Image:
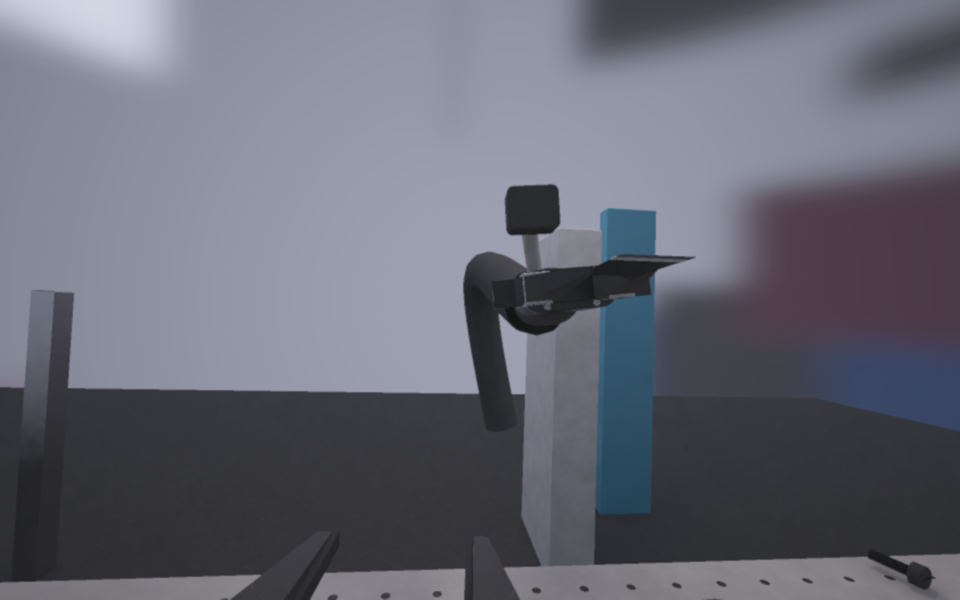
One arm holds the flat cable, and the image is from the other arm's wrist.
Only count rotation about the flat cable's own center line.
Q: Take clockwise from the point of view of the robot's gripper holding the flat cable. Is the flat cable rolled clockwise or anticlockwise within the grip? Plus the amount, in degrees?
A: Anticlockwise, 7 deg
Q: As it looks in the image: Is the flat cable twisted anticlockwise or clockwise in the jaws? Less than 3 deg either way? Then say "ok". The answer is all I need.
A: Clockwise
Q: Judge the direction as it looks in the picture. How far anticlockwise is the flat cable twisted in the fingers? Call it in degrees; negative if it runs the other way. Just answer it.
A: -7
